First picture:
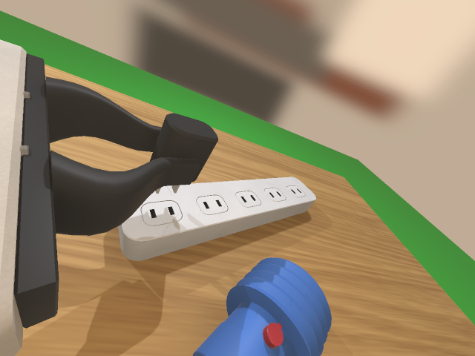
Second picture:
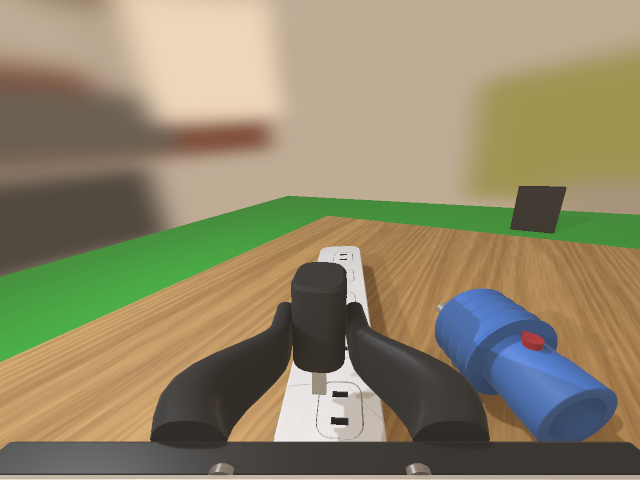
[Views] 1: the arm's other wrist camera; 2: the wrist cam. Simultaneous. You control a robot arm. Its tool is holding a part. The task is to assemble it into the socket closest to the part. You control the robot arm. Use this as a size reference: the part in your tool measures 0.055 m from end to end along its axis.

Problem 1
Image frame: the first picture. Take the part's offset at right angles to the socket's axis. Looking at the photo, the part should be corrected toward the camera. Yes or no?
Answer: Yes
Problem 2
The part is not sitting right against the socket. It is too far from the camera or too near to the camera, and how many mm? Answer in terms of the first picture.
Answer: Too far from the camera, by 8.7 mm.
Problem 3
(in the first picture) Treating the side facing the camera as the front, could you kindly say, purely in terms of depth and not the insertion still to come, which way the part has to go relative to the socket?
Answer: Toward the front
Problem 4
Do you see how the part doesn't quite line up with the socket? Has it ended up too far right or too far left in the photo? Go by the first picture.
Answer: It's ended up too far left.
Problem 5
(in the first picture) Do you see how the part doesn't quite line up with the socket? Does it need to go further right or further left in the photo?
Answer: It needs to go further right.
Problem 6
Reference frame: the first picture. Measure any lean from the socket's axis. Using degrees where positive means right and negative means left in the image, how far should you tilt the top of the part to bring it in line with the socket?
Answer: -8°
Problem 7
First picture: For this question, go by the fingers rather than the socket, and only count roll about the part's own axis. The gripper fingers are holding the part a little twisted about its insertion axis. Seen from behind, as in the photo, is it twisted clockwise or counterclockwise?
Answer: Clockwise
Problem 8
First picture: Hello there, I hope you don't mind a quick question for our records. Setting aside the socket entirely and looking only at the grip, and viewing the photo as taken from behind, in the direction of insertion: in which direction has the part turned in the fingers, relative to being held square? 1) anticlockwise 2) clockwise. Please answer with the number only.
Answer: 2
